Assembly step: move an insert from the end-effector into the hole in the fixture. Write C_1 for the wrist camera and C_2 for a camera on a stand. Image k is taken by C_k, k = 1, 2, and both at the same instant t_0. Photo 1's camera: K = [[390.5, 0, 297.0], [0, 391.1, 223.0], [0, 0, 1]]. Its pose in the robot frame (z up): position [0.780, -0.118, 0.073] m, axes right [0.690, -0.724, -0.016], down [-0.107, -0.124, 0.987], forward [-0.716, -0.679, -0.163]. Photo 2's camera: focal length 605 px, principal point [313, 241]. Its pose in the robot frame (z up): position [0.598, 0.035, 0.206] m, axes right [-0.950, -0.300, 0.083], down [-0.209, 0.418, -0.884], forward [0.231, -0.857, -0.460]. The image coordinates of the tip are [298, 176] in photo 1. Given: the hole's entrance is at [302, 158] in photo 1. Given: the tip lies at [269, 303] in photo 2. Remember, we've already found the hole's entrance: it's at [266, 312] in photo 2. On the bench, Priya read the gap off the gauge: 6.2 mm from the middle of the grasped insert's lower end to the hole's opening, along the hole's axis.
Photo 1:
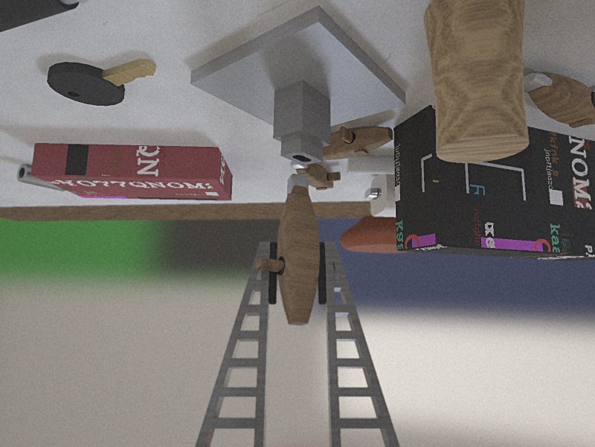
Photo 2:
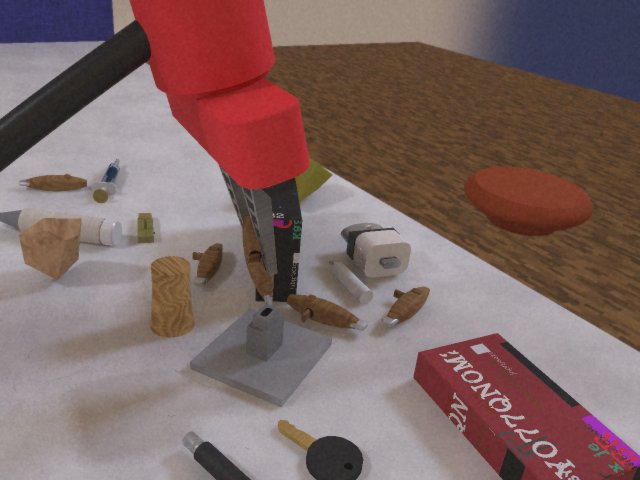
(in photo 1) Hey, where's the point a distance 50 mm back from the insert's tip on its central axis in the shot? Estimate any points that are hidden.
[298, 321]
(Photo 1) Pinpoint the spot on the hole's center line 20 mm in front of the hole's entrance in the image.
[301, 214]
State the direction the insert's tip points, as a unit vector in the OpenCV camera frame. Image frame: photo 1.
[0.00, -0.91, 0.41]
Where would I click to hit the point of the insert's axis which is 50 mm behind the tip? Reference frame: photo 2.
[248, 220]
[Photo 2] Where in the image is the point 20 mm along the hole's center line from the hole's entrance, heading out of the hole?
[268, 278]
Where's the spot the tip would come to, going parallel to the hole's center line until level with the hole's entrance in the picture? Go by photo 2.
[269, 313]
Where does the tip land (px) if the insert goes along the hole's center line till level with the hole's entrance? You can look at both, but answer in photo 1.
[298, 159]
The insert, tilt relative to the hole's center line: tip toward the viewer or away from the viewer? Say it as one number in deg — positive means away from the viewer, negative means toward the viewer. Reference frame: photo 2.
5
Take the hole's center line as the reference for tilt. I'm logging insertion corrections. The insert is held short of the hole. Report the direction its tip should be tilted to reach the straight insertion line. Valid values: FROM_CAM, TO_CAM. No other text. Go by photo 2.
TO_CAM
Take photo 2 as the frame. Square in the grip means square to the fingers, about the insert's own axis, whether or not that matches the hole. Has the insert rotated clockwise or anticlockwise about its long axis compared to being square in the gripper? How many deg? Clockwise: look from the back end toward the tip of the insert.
clockwise, 26°
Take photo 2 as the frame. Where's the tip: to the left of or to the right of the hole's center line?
right
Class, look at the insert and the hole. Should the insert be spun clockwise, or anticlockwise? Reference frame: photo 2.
clockwise
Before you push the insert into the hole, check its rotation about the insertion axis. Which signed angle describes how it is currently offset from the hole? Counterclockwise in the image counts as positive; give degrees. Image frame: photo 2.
+27°
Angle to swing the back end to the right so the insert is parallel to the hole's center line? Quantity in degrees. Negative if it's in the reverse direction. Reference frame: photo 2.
14
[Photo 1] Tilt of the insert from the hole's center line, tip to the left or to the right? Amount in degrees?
left, 1°
